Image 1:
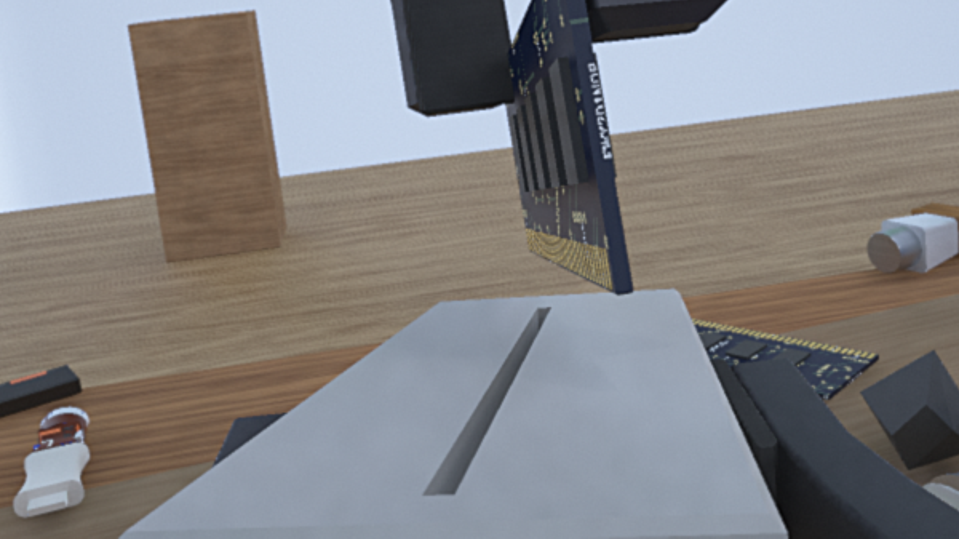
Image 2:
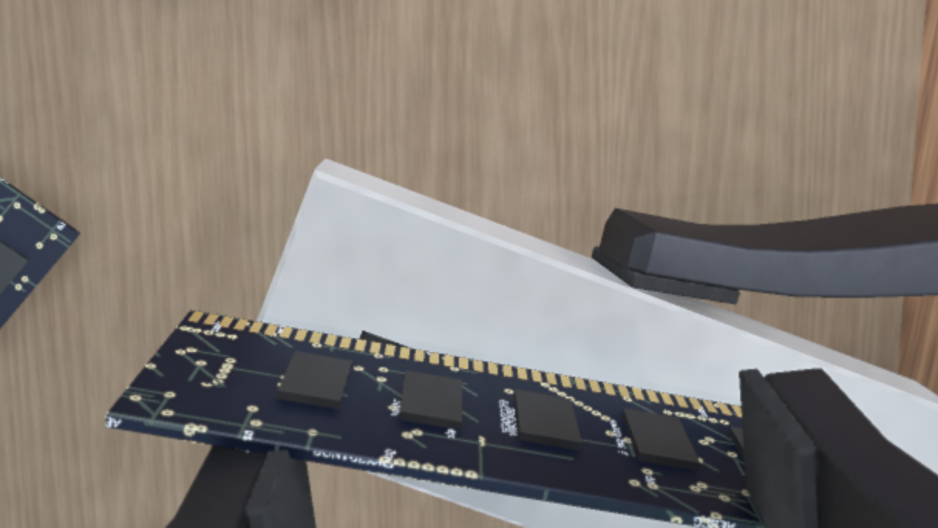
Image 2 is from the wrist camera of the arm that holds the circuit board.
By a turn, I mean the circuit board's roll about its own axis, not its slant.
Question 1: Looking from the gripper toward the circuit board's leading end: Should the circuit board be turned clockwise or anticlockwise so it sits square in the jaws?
Anticlockwise

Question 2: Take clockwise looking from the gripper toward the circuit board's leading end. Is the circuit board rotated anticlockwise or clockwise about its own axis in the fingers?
Clockwise
